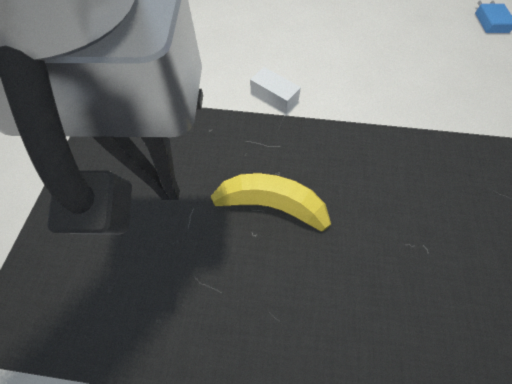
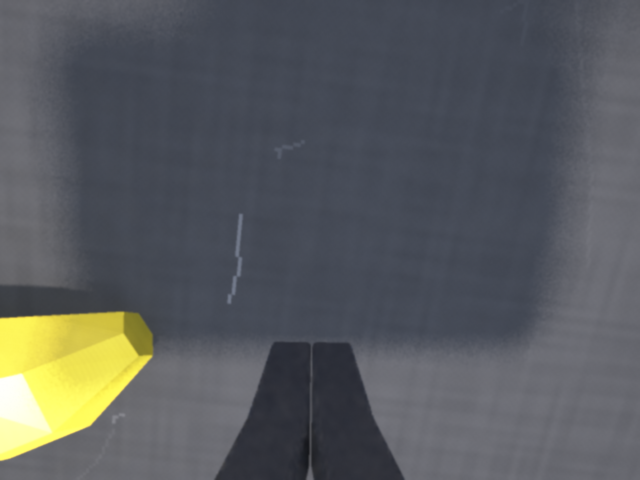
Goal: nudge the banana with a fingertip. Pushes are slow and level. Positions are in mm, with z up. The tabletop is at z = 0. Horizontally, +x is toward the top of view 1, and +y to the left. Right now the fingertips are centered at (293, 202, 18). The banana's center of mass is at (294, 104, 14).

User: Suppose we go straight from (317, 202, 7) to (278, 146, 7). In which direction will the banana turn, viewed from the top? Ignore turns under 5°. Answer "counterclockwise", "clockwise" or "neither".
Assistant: counterclockwise
